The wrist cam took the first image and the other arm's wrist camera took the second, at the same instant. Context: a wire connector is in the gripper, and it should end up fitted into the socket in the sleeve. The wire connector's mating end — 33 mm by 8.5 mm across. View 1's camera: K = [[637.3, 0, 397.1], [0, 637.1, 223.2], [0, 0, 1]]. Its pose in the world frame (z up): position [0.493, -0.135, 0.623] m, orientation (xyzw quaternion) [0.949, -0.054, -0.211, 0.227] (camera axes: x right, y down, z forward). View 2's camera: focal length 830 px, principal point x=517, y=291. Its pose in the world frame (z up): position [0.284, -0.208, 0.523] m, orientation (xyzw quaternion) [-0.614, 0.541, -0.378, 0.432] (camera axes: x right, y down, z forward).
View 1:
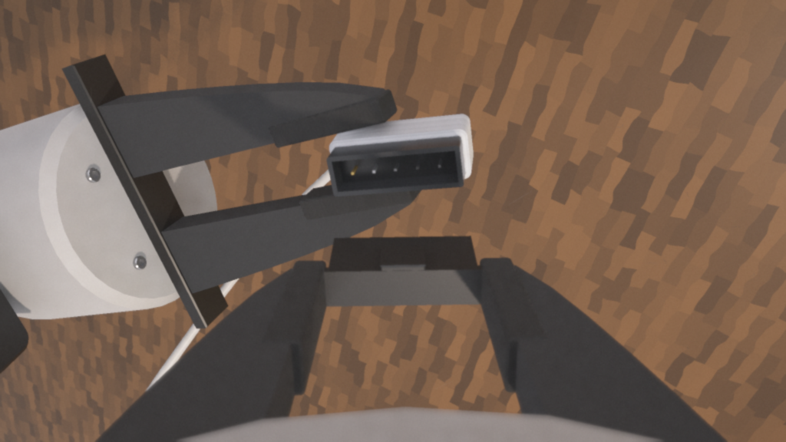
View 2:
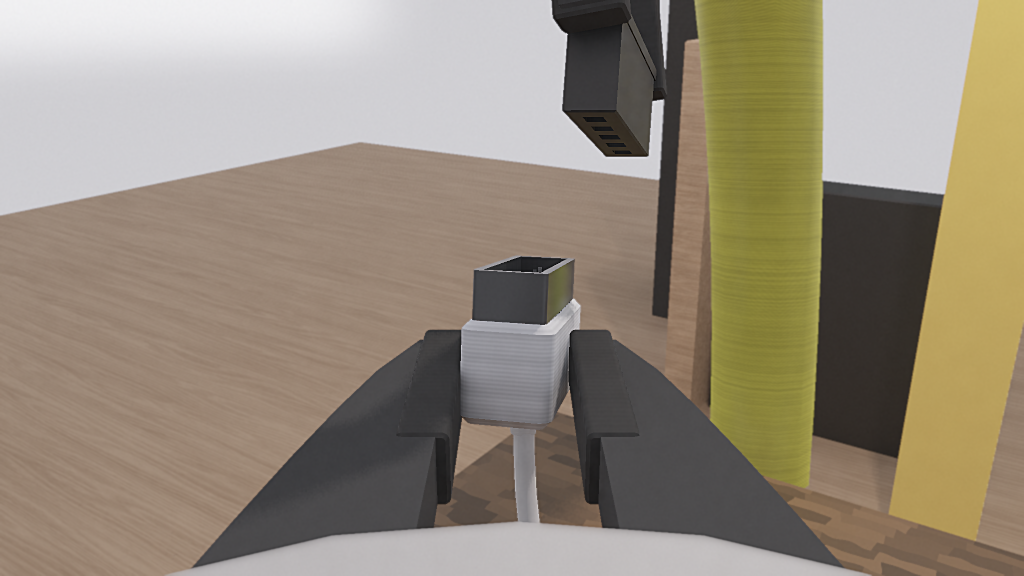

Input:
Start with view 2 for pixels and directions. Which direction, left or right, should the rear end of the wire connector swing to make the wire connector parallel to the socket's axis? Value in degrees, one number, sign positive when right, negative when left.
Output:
-1

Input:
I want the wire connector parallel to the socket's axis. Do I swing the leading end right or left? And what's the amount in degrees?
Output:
1° right

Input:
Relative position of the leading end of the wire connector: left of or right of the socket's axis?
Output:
Right

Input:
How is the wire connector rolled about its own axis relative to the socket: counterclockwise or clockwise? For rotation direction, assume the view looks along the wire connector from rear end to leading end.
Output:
Clockwise

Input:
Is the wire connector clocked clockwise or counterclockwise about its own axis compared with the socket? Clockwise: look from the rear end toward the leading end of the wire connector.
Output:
Clockwise

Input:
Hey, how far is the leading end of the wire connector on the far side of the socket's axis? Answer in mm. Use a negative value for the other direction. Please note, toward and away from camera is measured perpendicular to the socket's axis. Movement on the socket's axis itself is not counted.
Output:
2.1

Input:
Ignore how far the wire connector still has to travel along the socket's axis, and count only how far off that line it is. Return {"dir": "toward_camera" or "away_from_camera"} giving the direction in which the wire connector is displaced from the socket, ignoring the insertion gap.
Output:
{"dir": "away_from_camera"}

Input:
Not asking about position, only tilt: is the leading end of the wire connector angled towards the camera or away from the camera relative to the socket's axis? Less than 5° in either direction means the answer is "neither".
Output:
Towards

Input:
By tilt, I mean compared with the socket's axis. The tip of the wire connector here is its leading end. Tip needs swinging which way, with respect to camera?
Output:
Away from the camera.

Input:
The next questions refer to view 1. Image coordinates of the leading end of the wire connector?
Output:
x=402, y=251

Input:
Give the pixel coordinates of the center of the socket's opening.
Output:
x=394, y=172

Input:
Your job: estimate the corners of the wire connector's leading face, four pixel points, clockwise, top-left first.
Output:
x=334, y=237, x=470, y=235, x=469, y=265, x=336, y=267

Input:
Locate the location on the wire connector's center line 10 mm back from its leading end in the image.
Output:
x=403, y=272

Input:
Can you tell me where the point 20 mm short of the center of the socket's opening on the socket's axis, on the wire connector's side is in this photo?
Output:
x=381, y=203

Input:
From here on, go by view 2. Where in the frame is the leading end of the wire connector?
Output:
x=609, y=137

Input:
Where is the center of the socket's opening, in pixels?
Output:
x=529, y=263

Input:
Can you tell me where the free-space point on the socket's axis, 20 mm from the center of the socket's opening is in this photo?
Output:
x=534, y=146

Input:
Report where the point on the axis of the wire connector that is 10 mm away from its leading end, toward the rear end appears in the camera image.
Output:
x=613, y=79

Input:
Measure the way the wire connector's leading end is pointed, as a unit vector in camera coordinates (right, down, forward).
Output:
[-0.07, 1.00, -0.03]

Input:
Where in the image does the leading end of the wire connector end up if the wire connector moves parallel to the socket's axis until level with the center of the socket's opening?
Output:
x=603, y=265

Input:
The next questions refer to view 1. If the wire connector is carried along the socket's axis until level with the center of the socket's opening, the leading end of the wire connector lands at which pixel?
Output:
x=414, y=212

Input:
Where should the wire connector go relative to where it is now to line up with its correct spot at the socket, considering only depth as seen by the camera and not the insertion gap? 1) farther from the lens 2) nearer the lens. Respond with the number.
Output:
2

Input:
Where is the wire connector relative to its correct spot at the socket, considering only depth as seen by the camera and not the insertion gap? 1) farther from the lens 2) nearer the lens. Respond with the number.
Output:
1

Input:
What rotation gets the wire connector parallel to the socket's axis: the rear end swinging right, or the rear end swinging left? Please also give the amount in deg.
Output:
8° left

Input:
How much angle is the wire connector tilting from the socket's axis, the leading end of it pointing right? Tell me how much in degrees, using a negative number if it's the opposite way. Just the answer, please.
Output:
-8
